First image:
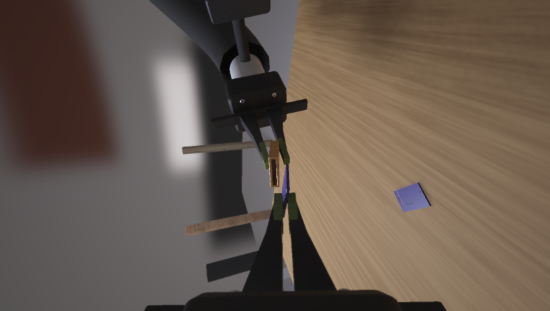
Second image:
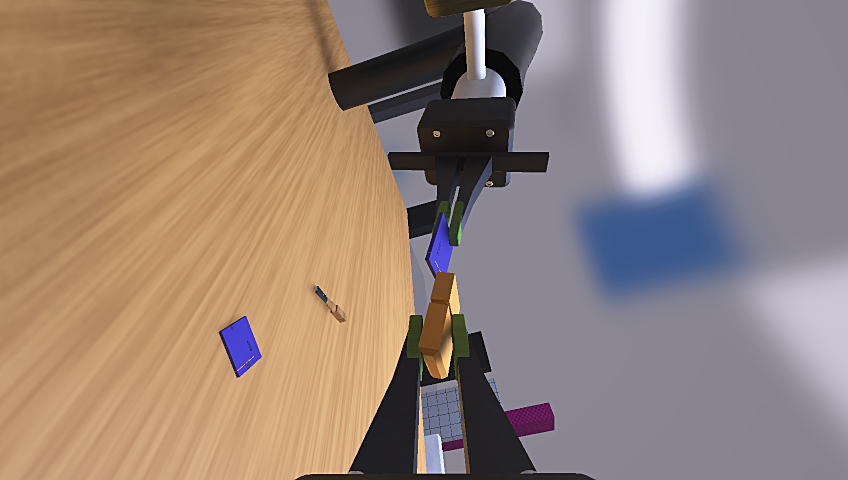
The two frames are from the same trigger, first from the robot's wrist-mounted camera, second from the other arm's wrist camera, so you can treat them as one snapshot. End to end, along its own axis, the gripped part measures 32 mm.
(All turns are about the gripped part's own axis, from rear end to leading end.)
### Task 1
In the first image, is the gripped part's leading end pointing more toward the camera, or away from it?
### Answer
Away

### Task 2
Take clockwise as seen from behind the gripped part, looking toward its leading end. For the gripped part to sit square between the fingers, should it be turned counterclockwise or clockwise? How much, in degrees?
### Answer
Counterclockwise, 10°

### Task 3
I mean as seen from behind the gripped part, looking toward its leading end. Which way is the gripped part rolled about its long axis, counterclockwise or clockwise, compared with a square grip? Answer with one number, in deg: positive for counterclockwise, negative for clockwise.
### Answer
-10
